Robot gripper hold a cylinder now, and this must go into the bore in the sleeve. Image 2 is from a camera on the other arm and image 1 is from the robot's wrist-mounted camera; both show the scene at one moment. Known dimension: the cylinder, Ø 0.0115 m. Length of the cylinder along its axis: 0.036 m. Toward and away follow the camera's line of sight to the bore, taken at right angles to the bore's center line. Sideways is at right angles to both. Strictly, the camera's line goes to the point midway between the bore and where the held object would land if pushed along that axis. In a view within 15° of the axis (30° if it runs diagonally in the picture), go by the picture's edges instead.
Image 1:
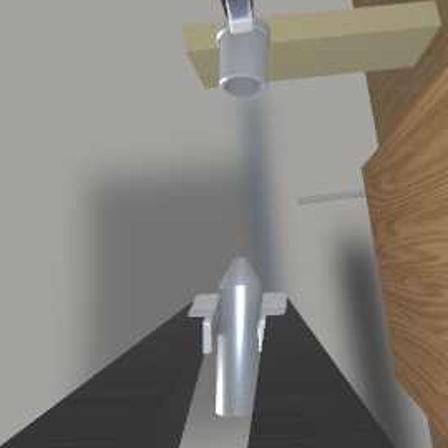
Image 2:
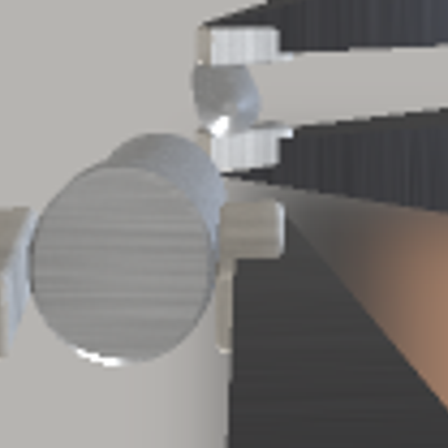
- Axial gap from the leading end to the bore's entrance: 56.2 mm
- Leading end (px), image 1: (240, 257)
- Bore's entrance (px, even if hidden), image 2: (159, 201)
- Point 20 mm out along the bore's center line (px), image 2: (184, 160)
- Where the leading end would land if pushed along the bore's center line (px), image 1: (241, 83)

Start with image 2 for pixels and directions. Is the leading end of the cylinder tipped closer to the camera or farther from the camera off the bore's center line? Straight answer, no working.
Closer

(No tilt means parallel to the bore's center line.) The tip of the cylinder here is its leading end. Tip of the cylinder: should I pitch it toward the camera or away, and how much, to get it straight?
Away, 6°
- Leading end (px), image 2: (230, 110)
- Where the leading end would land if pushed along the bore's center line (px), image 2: (180, 203)
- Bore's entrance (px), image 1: (243, 87)

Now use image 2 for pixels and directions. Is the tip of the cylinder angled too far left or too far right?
Too far right

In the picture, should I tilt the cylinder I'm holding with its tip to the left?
Yes
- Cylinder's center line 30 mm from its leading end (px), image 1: (238, 380)

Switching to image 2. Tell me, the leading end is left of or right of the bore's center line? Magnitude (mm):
Right, 2.3 mm

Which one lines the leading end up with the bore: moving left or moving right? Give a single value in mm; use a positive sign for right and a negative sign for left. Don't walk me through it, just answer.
-2.3
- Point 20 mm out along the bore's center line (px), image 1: (243, 141)

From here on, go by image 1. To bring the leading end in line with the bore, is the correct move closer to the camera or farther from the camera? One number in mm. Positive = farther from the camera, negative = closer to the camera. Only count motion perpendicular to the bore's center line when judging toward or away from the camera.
2.5

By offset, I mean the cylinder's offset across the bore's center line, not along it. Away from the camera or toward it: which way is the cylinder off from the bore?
toward
